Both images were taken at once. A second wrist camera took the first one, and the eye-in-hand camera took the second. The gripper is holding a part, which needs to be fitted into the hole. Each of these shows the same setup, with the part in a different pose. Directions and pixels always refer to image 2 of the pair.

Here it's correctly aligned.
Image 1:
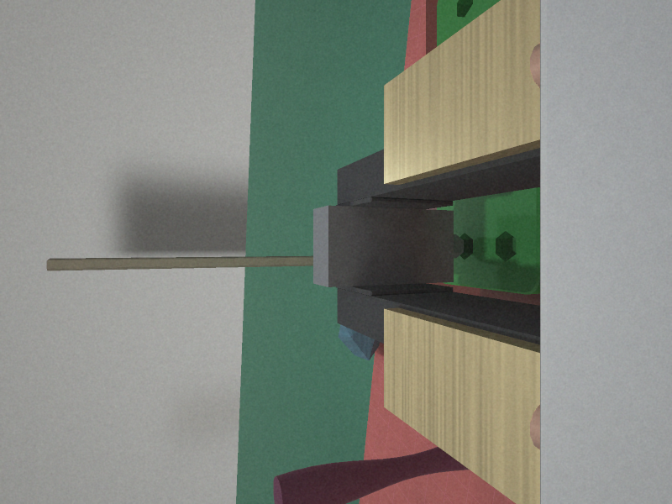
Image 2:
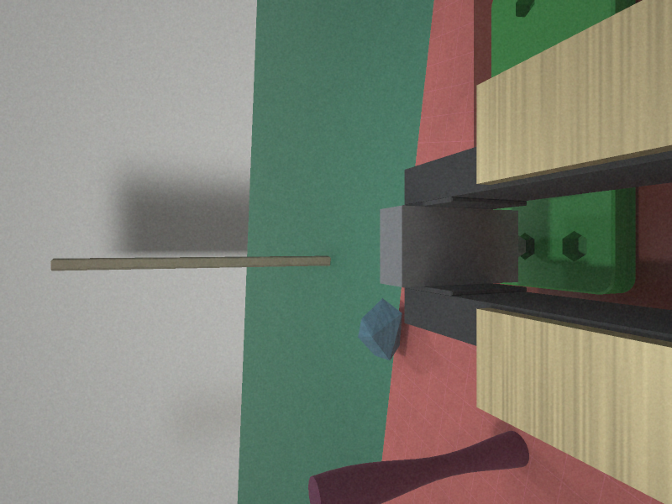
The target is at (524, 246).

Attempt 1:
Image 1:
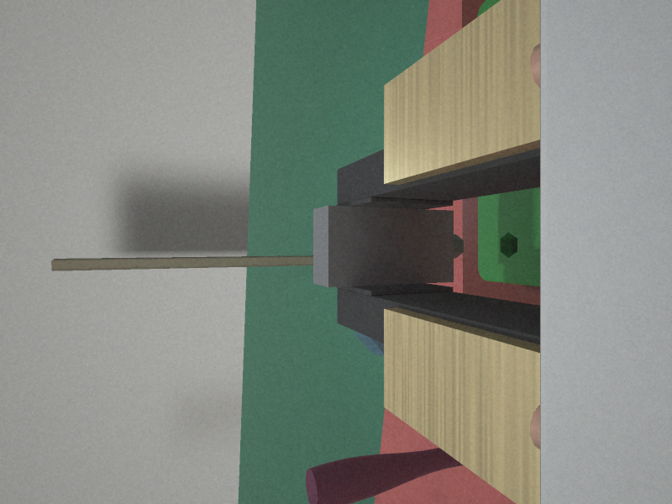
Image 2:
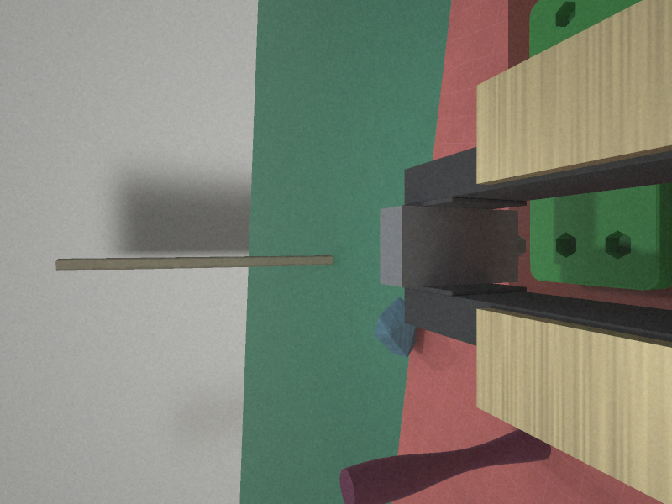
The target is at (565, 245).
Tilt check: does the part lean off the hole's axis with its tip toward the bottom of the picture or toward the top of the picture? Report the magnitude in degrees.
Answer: 0 degrees
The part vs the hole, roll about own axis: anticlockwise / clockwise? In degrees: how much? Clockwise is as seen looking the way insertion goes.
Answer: 0 degrees
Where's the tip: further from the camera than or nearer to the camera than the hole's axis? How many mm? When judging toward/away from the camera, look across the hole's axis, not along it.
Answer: 0 mm
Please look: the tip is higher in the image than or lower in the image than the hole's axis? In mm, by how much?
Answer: 0 mm
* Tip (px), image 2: (517, 246)
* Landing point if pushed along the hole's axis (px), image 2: (565, 246)

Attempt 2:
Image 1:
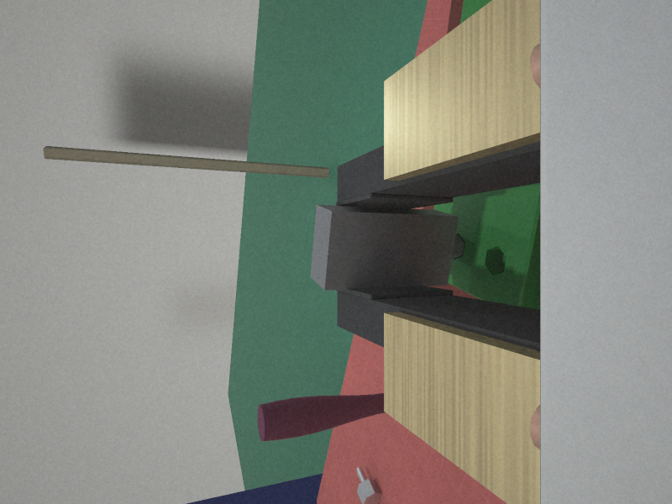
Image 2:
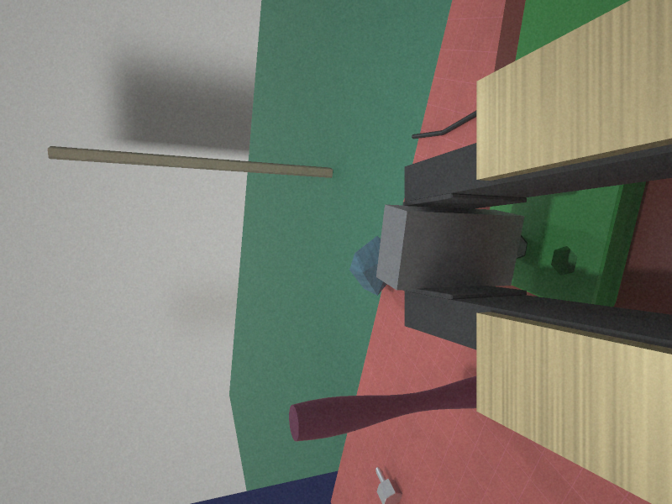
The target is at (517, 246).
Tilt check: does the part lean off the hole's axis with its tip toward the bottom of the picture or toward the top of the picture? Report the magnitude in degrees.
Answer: 0 degrees
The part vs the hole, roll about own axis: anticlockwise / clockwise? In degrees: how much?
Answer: 0 degrees
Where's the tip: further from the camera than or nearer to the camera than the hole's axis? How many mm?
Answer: 0 mm
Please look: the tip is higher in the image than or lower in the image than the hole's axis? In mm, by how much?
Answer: 0 mm
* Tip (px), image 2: (517, 246)
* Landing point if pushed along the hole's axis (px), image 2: (518, 246)

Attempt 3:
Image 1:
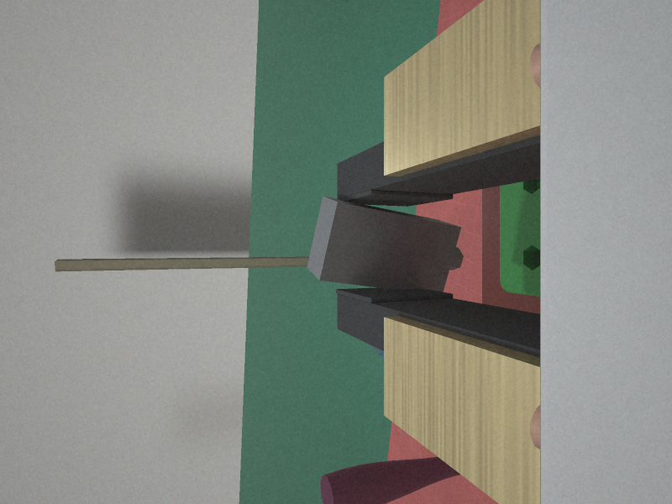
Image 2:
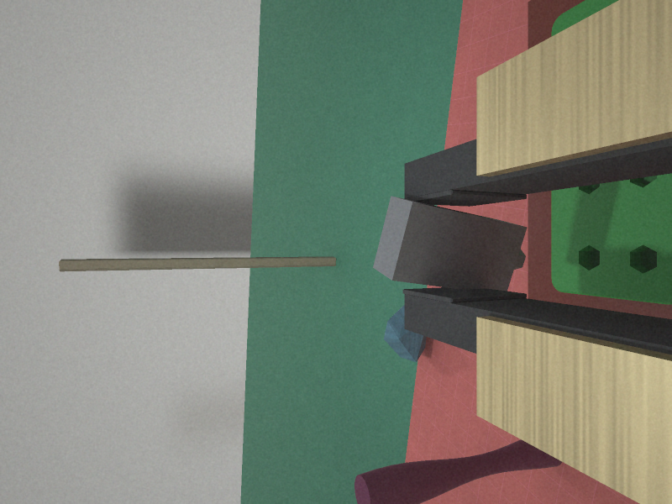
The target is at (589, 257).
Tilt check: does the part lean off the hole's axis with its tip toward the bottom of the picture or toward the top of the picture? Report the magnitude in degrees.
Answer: Down, 8 degrees
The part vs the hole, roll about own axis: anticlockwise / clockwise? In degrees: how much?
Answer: Clockwise, 14 degrees
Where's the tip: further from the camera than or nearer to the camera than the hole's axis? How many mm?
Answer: Further, 2 mm
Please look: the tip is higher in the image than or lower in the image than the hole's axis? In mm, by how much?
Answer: 0 mm
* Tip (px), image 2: (516, 259)
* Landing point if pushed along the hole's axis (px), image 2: (582, 258)

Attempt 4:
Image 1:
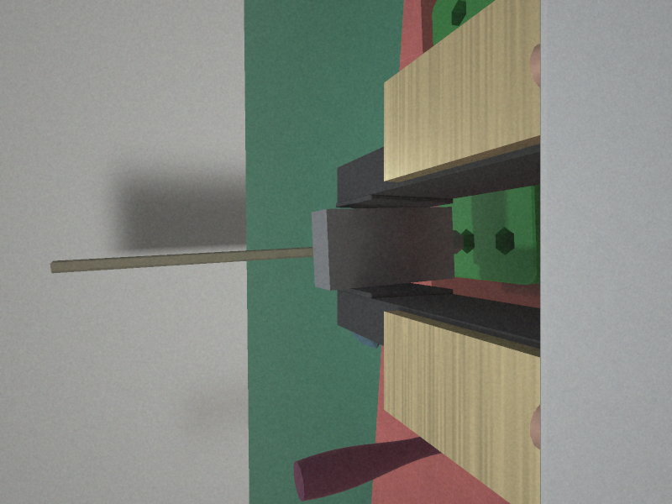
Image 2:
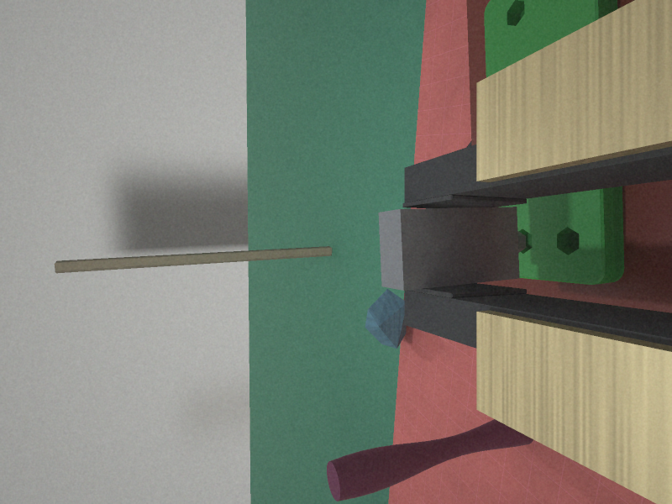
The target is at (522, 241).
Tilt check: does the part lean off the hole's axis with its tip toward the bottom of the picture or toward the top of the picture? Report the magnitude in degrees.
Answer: 0 degrees
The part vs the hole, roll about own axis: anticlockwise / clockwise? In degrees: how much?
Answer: 0 degrees
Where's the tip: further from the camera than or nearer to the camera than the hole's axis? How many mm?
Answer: Nearer, 8 mm
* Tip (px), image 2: (517, 241)
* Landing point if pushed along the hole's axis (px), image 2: (542, 240)

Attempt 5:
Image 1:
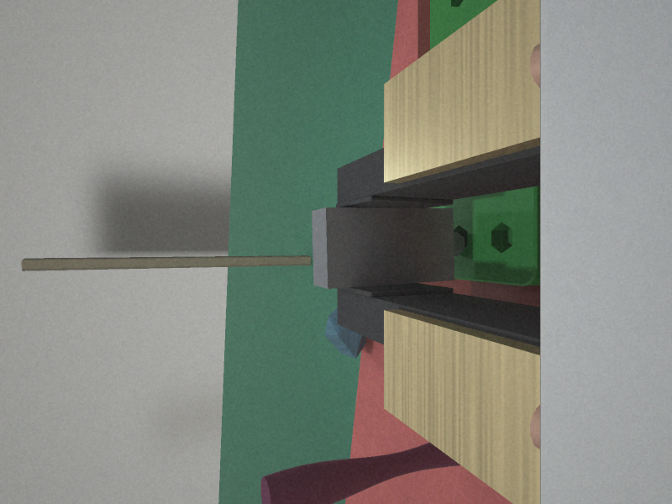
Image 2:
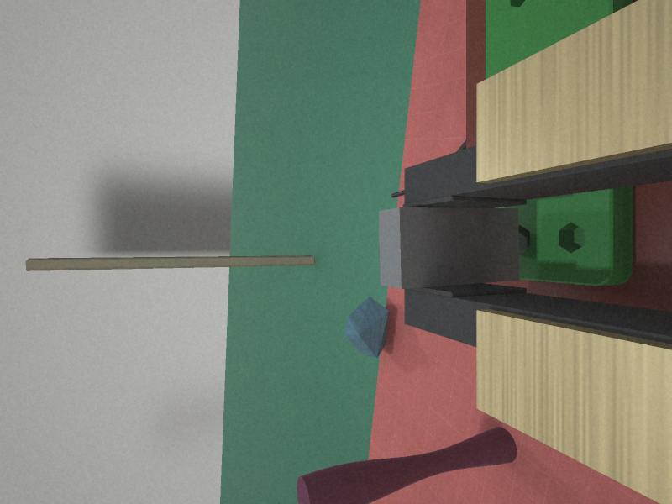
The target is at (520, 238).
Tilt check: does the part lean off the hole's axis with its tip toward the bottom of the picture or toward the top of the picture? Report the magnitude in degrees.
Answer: Up, 2 degrees
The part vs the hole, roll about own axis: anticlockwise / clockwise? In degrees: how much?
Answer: 0 degrees
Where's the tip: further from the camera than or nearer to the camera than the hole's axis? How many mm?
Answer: 0 mm
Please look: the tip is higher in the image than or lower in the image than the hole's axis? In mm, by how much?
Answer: Lower, 2 mm
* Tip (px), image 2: (519, 243)
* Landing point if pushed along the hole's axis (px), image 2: (520, 243)
